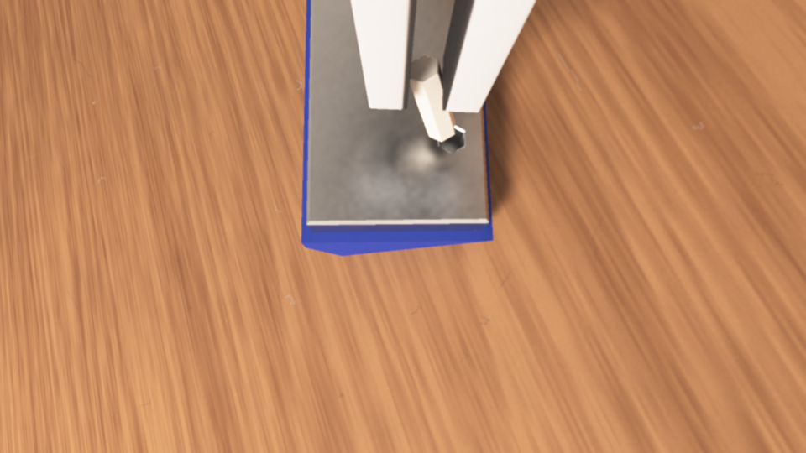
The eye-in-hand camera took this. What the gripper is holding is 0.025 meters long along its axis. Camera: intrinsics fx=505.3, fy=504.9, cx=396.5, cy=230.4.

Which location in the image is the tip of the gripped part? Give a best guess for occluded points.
(442, 129)
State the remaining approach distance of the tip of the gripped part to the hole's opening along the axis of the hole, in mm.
5.6 mm
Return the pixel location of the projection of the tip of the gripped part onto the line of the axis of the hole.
(454, 130)
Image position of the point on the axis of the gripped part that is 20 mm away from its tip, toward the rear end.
(427, 82)
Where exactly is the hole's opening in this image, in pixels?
(451, 138)
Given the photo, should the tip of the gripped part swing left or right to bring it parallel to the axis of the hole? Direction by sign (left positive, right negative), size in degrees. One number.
17
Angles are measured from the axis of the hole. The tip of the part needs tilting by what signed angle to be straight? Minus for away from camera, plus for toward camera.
-4°
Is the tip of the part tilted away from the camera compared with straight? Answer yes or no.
no
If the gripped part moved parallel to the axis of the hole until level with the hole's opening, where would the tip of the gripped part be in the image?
(439, 137)
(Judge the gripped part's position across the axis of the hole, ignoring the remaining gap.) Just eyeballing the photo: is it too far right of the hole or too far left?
It's too far left.
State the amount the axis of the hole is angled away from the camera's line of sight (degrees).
23°
